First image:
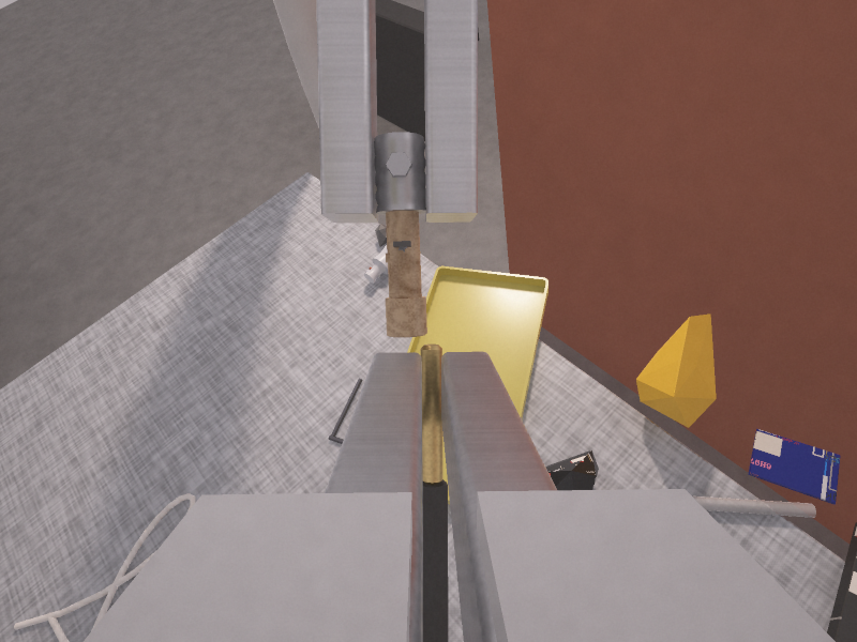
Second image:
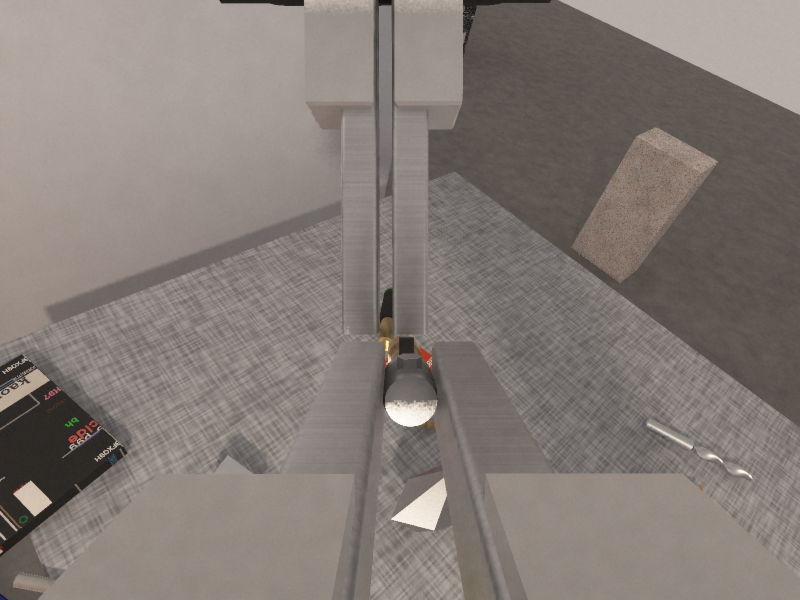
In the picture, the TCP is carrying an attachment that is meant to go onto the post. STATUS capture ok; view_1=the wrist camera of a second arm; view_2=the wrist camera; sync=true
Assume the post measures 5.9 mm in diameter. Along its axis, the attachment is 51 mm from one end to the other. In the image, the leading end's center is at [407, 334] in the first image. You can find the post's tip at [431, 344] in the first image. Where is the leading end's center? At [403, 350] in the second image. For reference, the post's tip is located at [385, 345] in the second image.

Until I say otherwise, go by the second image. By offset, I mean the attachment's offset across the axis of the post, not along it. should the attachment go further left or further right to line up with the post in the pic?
further left

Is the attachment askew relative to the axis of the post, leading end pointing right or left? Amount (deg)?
2° left

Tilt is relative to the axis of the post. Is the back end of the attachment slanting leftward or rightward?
It slants rightward.

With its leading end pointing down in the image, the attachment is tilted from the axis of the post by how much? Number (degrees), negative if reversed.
1

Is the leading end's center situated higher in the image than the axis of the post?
No
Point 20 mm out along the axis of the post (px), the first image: [430, 269]
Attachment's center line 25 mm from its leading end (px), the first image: [403, 240]
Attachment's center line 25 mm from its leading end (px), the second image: [406, 370]
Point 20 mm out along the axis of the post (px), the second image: [382, 362]
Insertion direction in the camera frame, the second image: [0.00, -0.16, 0.99]
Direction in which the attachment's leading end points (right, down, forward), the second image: [-0.03, -0.14, 0.99]
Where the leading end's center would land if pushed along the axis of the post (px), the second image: [403, 348]
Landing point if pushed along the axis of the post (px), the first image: [407, 344]
